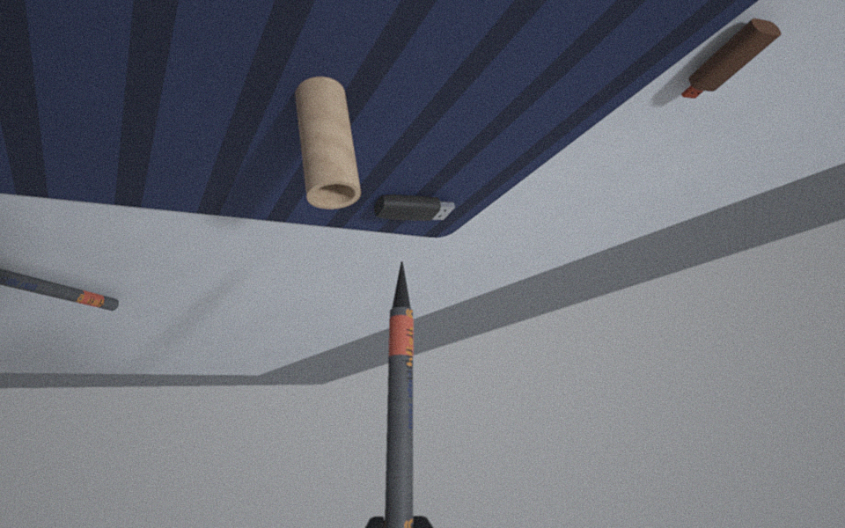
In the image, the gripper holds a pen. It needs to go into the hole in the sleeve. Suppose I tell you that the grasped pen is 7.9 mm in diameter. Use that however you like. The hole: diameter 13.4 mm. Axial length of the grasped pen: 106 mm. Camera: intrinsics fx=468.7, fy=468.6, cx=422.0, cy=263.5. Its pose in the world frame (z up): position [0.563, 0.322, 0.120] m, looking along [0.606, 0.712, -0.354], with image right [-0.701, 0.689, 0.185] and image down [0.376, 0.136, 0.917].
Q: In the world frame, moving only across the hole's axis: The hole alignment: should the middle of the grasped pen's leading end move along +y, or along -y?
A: -y
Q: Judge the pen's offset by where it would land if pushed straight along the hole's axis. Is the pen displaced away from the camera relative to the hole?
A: Yes
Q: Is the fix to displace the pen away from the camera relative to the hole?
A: No
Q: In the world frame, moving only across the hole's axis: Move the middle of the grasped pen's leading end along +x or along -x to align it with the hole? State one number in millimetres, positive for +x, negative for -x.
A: -0.3
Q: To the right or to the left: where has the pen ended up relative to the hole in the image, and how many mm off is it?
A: To the right, 18.8 mm
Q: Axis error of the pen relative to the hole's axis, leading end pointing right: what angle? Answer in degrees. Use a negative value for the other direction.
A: 10
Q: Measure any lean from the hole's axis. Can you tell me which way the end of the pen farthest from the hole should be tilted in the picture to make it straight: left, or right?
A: Right
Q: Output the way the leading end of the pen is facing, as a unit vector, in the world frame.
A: [-0.08, 0.17, -0.98]
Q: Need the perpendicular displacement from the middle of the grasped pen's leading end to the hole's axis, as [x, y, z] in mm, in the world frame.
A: [-0.3, -26.1, 0.0]
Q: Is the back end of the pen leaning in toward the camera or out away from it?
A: toward
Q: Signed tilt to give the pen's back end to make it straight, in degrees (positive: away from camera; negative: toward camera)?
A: +4°
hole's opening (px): x=334, y=195
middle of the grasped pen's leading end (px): x=401, y=261
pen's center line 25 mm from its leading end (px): x=401, y=331
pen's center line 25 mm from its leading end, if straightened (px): x=414, y=331
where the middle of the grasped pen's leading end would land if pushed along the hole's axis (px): x=392, y=213
